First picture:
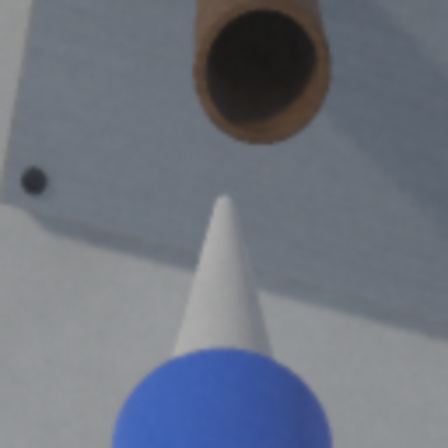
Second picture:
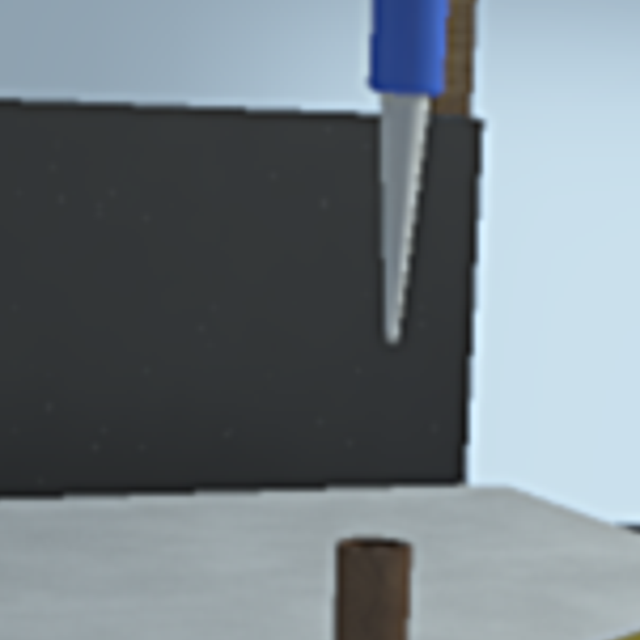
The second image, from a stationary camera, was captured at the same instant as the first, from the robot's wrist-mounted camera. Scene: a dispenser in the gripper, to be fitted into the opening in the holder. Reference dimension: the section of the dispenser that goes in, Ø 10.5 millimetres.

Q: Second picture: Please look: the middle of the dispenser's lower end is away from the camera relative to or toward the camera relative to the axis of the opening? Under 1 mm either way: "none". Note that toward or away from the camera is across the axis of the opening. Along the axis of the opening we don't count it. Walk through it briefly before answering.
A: The second picture: tip at (391, 340), opening at (374, 543)
The first picture: tip at (225, 207), opening at (262, 72)
Let g be the gap along the axis, d the offset away from the second picture's camera, and s the offset to the right in the second picture
s ≈ 1.8 mm
In the second picture it looks 44.5 mm out along the axis: 0.98 g + 0.18 d = 44.5
In the first picture it looks -4.8 mm across the axis (right is positive): -0.84 d - 0.55 s = -4.8
Solving: g = 44.6 mm, d = 4.5 mm
=> away
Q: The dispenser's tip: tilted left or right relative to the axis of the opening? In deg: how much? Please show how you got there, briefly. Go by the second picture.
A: Tip at (391, 340)
50 mm back along its center line: (403, 110)
If it were straight, that would be at (401, 110)
The difference has a component of 2.0 px right
At about 4.67 px/mm, that's 2.0 / 4.67 = 0.4 mm
Its tail end leans asin(0.4 / 50) = 0° that way
=> 0°
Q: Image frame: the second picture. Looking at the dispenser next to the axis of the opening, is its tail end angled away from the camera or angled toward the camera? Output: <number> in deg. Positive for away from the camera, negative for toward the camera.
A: 0
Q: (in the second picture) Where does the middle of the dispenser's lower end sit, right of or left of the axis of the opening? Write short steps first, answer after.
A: Tip at (391, 340), opening at (374, 543)
Gap along the axis ≈ 44.5 mm
Pushed straight in, it lands at (383, 539)
Its miss has a component of 8.4 px right
Scale that way ≈ 4.57 px/mm
Offset = 8.4 / 4.57 = 1.8 mm
=> right
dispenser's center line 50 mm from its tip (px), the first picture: (222, 427)
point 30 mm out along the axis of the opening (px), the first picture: (268, 147)
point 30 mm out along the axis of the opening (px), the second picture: (380, 408)
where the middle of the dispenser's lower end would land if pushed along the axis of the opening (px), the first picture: (224, 85)
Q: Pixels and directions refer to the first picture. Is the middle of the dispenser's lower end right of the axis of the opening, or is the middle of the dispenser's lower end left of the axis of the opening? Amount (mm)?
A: left, 4.6 mm
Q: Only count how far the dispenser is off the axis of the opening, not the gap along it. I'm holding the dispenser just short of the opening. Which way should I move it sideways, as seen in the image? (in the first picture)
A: Right.
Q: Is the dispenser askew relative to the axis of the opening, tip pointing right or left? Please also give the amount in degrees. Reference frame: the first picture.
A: right, 1°
